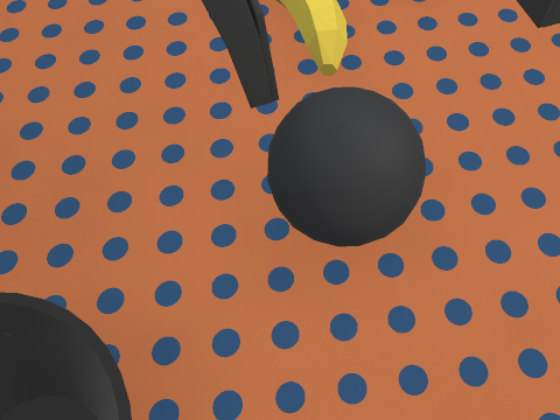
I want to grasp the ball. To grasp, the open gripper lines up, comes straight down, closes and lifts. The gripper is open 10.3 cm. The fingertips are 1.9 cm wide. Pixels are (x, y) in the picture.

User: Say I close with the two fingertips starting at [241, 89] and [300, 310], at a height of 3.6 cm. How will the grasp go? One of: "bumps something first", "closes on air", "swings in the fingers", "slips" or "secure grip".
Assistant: slips
